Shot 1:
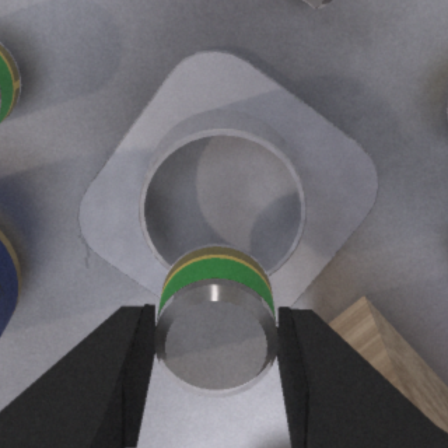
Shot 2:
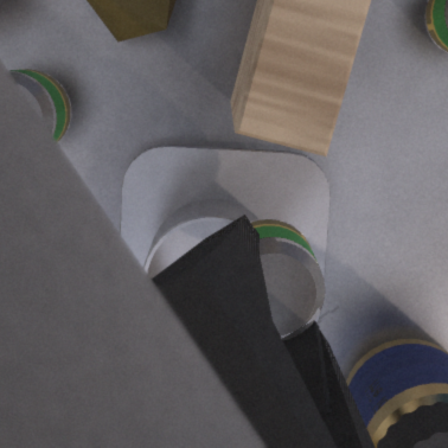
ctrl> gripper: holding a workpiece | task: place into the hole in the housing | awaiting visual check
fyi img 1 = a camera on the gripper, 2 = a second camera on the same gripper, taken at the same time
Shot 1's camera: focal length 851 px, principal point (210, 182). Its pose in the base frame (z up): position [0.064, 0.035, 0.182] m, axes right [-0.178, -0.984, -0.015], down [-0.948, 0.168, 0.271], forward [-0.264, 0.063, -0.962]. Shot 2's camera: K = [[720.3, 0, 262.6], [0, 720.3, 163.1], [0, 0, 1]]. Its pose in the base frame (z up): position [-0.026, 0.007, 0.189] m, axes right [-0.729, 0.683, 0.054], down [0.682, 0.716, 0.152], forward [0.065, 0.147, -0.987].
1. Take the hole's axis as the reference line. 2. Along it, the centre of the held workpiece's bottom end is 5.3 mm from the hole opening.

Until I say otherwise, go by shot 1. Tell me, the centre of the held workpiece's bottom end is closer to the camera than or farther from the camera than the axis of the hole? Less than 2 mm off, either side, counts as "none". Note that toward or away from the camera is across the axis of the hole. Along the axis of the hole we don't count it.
farther
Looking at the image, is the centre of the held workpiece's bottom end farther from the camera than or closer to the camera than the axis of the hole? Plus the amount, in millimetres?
15 mm farther
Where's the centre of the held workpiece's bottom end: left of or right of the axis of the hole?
left
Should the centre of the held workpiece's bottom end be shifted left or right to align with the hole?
right
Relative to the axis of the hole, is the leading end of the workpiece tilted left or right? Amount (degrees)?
0°
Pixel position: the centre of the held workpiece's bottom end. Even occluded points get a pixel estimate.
(217, 291)
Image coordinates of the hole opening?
(222, 211)
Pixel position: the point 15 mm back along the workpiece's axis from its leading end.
(216, 324)
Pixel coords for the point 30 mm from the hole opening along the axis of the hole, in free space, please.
(222, 268)
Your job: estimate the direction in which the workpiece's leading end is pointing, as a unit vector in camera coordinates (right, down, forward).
[0.01, -0.27, 0.96]
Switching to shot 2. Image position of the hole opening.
(211, 283)
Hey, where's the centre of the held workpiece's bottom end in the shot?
(266, 260)
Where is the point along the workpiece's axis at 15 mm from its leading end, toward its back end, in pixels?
(270, 281)
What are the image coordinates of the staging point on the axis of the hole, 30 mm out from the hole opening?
(208, 332)
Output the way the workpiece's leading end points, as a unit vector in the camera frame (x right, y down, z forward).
[-0.05, -0.15, 0.99]
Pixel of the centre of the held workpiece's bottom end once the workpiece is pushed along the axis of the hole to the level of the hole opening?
(265, 254)
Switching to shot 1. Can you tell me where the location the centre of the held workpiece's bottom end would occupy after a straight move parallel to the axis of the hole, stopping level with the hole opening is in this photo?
(217, 281)
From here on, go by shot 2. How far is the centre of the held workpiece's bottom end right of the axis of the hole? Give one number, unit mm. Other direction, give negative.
13
